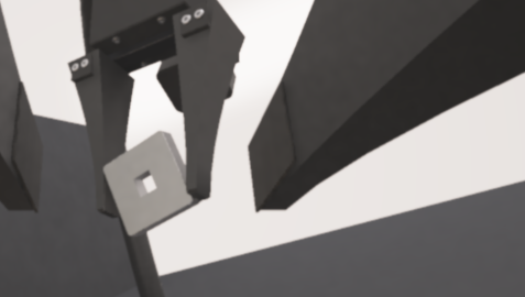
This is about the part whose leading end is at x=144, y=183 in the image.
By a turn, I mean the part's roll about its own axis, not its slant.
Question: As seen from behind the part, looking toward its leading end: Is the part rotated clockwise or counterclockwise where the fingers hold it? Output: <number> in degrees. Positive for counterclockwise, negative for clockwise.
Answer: -16
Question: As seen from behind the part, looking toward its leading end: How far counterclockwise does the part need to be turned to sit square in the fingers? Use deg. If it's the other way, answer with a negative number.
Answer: 16
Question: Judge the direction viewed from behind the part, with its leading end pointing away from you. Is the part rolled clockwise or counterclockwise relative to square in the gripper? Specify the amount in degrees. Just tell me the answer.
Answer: clockwise, 16 degrees
